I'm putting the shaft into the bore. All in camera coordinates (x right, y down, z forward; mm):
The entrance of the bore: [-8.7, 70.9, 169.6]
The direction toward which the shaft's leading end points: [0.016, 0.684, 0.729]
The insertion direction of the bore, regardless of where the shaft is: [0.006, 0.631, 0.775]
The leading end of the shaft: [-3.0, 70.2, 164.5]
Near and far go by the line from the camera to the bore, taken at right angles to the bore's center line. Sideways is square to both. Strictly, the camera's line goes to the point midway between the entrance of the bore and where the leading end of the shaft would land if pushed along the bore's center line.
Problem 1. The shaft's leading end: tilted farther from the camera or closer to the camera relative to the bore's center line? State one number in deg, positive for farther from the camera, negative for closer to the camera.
-4
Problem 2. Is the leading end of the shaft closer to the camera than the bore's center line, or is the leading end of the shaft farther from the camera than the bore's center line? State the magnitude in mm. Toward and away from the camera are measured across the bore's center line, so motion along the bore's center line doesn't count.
3.5 mm closer
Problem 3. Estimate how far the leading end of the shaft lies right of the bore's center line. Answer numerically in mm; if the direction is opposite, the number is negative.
+5.4
